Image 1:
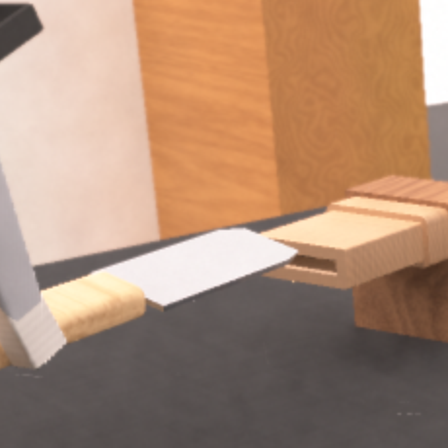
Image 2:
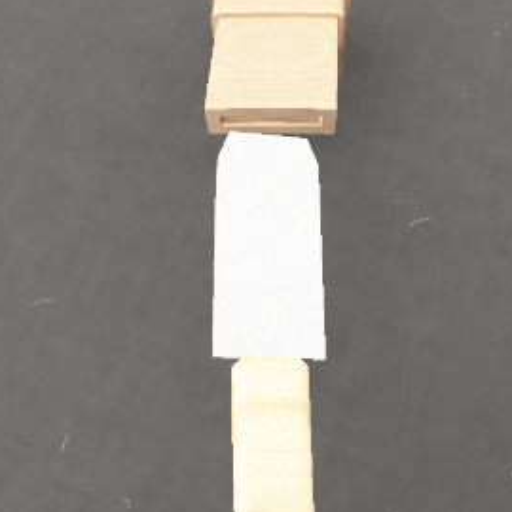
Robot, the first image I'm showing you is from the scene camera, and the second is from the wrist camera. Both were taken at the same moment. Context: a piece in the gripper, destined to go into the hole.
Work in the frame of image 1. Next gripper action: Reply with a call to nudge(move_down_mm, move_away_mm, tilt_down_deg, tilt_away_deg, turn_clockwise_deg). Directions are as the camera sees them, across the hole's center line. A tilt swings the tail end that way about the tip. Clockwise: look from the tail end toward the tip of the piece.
nudge(8.1, 3.4, -1, 3, -13)
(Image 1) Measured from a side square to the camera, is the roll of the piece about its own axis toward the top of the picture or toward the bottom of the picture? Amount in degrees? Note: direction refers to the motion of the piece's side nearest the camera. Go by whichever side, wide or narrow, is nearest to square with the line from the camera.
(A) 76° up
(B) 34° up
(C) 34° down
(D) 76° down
C
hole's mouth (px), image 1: (299, 262)
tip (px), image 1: (271, 240)
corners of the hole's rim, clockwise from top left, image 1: (264, 251), (334, 262), (335, 273), (265, 262)
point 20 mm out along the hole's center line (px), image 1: (250, 278)
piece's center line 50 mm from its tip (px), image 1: (144, 285)
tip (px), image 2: (268, 135)
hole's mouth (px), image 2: (270, 121)
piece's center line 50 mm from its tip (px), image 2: (269, 329)
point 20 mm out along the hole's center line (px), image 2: (266, 184)
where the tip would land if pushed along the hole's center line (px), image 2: (270, 101)
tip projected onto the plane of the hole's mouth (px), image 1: (297, 232)
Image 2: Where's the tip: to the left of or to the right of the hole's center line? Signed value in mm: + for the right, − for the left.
0
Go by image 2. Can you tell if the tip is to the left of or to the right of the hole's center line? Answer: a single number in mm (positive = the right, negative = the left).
0
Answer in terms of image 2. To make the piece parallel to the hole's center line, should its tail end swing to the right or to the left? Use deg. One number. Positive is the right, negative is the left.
-3
